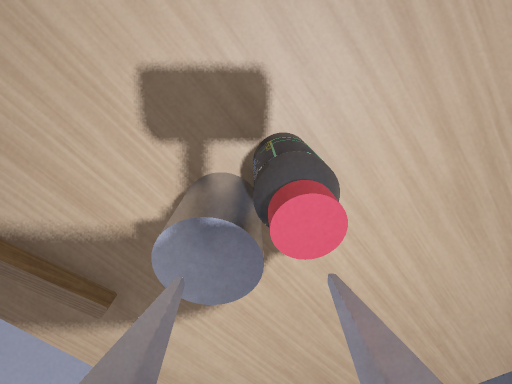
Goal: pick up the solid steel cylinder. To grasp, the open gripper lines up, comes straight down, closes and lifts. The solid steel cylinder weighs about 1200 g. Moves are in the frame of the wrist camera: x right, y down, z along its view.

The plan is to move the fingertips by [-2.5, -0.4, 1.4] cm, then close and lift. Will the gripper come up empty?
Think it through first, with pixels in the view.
Open fingertips: [144, 261] and [270, 259]
Their height above the table: 5.9 cm
Way in: clear.
The fingers overlap it by 0.4 cm from their tips.
Width at the pads: 5.6 cm
Once gripped, the pads press on it head-on.
Weight: about 1200 g
Center of mass: [217, 230], 0.4 cm horizontally from the middle of where it's gripped
The pads can hold that.
Answer: No
